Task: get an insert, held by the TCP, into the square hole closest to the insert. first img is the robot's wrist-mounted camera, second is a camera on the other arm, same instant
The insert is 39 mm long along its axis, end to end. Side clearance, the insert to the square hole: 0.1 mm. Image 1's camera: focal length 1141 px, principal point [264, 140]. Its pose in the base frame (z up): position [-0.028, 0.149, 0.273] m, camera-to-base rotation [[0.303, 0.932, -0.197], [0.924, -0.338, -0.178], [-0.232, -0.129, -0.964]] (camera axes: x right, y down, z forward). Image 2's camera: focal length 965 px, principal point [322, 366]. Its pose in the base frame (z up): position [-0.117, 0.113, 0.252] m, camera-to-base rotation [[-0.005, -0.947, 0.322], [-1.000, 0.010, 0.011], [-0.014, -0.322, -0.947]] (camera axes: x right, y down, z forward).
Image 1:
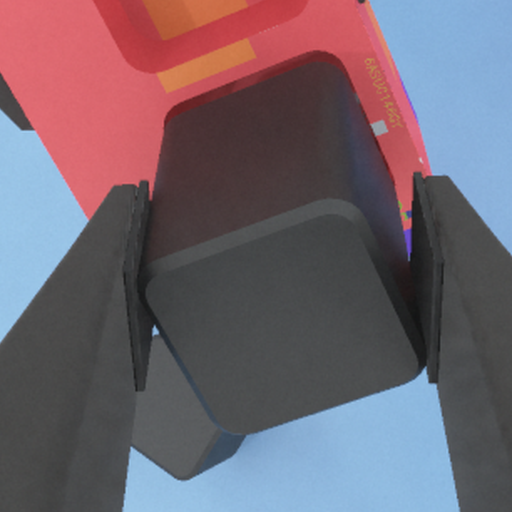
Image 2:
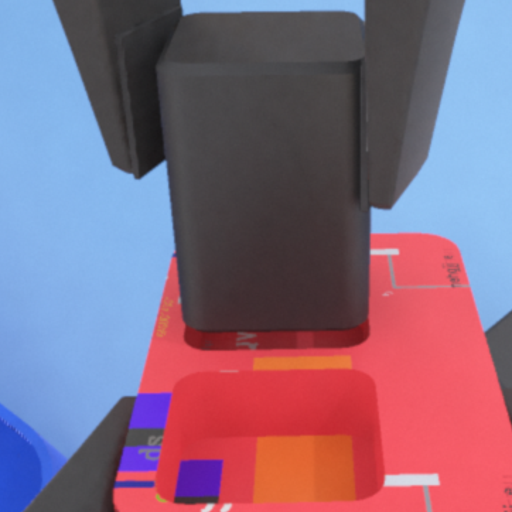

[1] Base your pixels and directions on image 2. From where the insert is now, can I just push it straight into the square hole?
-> Yes. It's lined up and straight, so slide it straight in.
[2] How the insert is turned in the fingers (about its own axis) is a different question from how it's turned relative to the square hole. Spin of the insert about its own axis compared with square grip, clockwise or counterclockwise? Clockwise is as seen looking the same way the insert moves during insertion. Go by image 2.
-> counterclockwise
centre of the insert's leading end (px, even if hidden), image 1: [281, 164]
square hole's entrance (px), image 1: [280, 157]
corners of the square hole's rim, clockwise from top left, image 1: [153, 113], [333, 41], [403, 200], [233, 262]
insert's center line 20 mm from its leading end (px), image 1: [282, 240]
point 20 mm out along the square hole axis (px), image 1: [282, 230]
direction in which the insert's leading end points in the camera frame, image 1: [0.01, -0.47, 0.88]
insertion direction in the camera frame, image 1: [0.00, -0.46, 0.89]
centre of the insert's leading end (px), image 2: [277, 289]
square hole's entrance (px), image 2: [278, 301]
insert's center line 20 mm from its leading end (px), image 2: [272, 168]
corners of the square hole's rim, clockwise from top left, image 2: [197, 262], [362, 258], [371, 347], [180, 351]
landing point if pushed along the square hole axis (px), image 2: [277, 301]
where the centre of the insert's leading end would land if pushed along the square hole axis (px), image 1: [281, 157]
